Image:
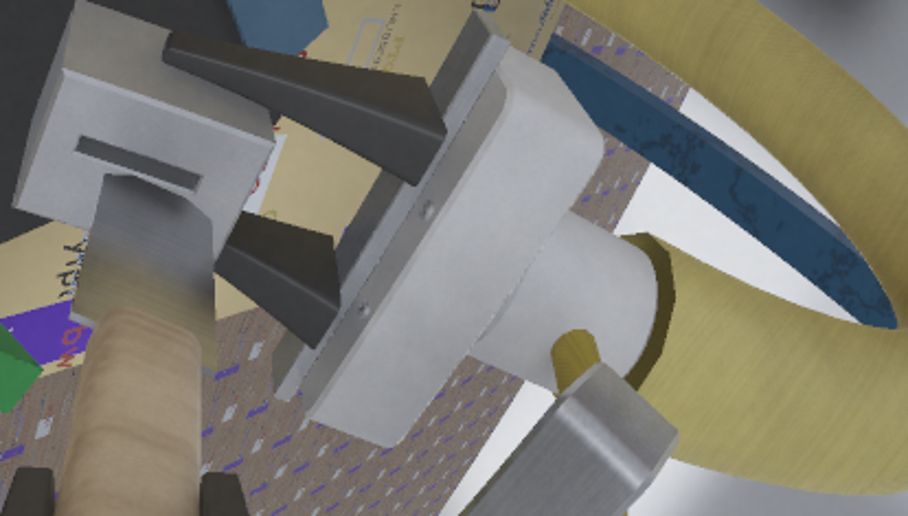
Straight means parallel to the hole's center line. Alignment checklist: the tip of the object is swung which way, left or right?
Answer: right
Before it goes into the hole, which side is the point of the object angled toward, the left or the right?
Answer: It's angled toward the right.
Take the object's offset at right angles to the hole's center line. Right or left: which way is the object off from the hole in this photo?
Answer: It's off to the right.
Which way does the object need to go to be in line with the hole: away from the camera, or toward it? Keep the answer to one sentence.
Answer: It needs to go toward the camera.
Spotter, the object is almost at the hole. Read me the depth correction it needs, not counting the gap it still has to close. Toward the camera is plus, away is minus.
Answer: +5.3 mm
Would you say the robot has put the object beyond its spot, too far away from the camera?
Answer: Yes
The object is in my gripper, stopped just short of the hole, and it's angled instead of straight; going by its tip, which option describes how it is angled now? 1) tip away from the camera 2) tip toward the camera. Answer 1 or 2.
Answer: 1
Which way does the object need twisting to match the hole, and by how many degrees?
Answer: Counterclockwise, 3°
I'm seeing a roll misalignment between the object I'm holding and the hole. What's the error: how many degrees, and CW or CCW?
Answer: 3° CW
